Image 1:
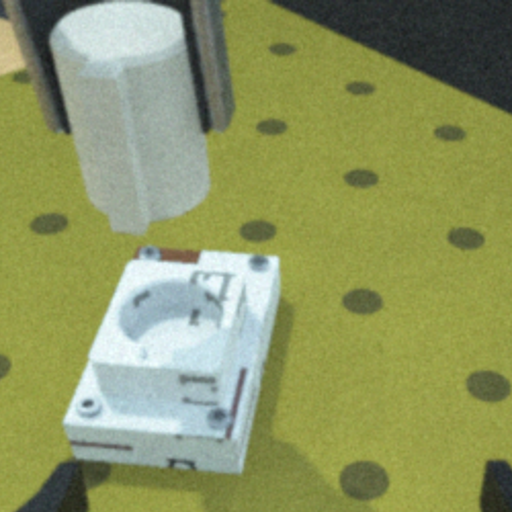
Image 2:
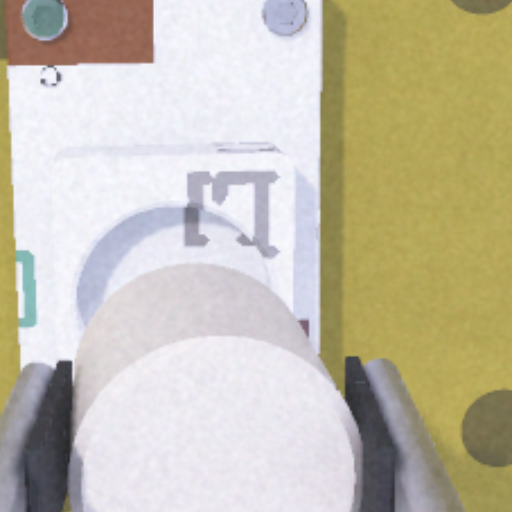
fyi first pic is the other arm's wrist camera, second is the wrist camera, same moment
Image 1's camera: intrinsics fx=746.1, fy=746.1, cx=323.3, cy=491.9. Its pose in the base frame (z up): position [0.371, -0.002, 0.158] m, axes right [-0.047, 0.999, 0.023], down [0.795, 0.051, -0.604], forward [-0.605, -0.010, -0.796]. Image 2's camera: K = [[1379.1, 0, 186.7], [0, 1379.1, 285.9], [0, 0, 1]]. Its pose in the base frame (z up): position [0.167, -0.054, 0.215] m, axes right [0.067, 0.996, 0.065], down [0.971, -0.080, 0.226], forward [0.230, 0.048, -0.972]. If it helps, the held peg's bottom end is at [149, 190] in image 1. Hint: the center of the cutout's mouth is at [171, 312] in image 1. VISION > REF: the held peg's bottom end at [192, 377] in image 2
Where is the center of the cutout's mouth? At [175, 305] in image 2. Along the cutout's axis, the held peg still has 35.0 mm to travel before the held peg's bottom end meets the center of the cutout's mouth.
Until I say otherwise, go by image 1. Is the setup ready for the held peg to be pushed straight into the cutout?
Yes. It's lined up and straight, so guide it straight in.
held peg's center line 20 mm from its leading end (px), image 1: [134, 101]
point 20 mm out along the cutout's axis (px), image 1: [159, 247]
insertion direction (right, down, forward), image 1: [-0.02, 0.60, 0.80]
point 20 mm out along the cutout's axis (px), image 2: [184, 342]
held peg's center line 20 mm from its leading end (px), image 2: [206, 434]
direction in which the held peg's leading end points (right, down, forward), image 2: [-0.07, -0.23, 0.97]
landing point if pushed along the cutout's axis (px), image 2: [175, 305]
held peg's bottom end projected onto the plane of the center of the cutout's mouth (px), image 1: [171, 312]
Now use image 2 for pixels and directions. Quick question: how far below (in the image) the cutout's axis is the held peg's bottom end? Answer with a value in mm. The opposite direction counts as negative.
0.0
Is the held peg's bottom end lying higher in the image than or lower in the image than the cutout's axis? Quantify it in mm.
0.0 mm
